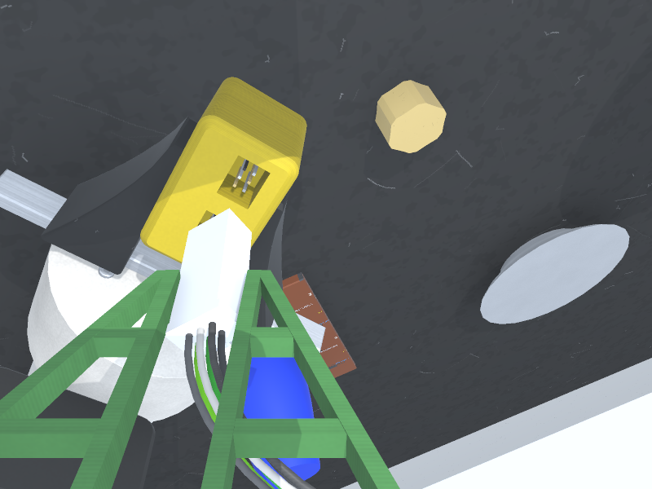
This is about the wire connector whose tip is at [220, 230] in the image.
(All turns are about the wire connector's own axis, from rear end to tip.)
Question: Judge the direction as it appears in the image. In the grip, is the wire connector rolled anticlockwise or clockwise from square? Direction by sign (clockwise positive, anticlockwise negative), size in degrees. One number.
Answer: -31.9
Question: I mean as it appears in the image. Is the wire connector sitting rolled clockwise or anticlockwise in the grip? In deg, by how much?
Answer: Anticlockwise, 31.9°
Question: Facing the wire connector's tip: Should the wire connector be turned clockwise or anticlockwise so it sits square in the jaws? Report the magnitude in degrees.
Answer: Anticlockwise, 31.9°
